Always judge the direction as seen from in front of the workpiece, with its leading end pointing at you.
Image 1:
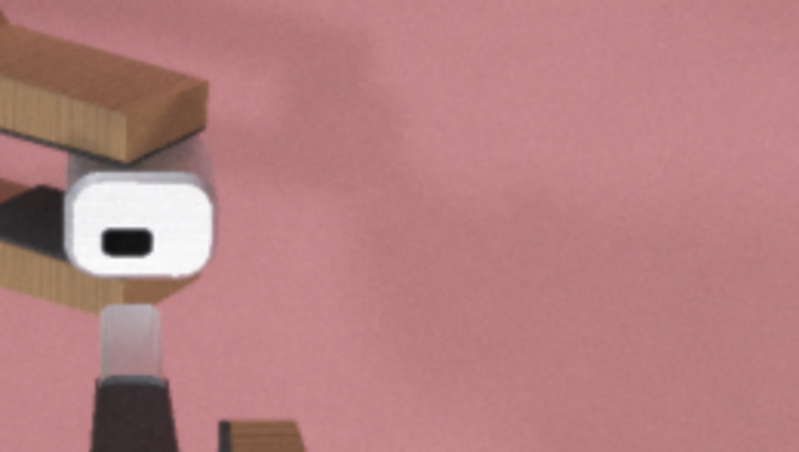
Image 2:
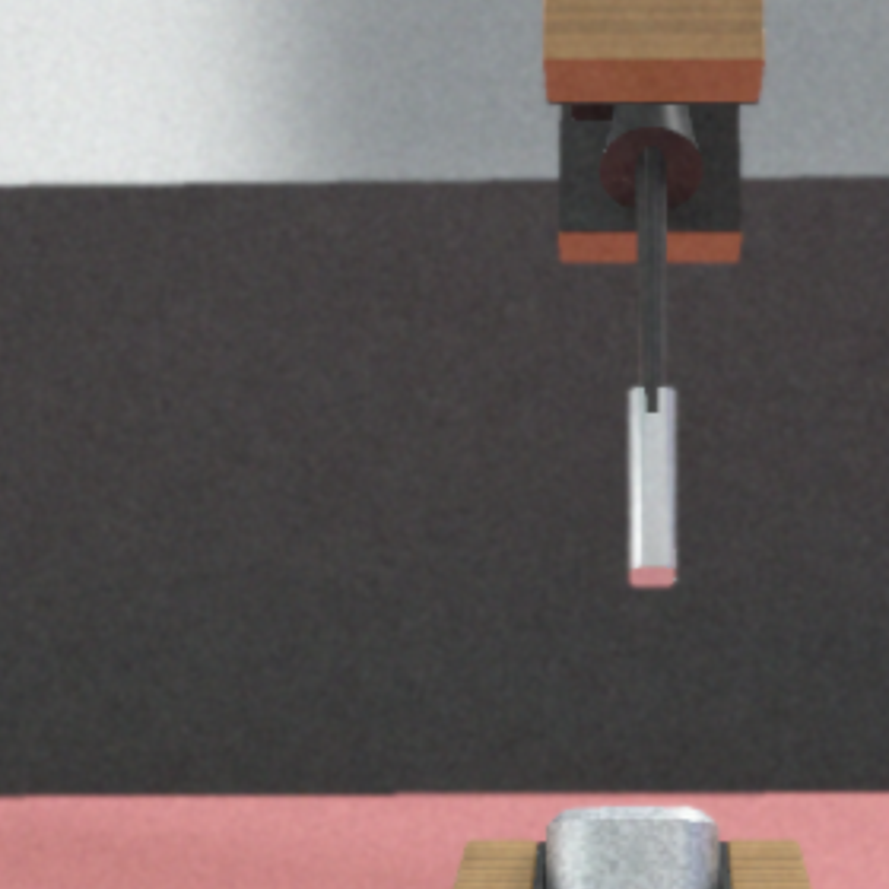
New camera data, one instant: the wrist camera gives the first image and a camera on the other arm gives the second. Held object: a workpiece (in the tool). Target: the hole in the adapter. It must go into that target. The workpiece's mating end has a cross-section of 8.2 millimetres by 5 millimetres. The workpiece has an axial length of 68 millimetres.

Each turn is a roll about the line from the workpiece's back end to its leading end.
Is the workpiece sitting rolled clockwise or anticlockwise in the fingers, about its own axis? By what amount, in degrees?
0°
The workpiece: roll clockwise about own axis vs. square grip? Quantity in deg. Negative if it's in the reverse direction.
0
